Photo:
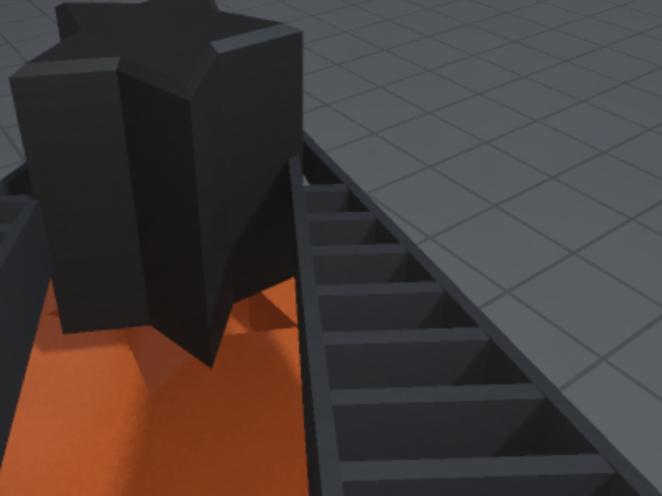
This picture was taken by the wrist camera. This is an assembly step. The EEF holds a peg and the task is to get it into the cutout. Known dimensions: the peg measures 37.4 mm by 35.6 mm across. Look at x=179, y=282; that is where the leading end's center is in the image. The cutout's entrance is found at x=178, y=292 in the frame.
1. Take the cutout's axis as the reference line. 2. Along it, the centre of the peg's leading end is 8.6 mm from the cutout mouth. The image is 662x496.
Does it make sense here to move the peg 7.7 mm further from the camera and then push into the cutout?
No. Twist the peg 23° clockwise, as seen from its tail end. Then make that move, and guide it straight in.
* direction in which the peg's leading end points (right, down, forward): [0.03, 0.88, 0.47]
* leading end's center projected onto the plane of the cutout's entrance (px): x=183, y=323
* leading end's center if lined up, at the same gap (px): x=175, y=252
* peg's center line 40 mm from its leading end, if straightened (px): x=160, y=51
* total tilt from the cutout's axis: 1°
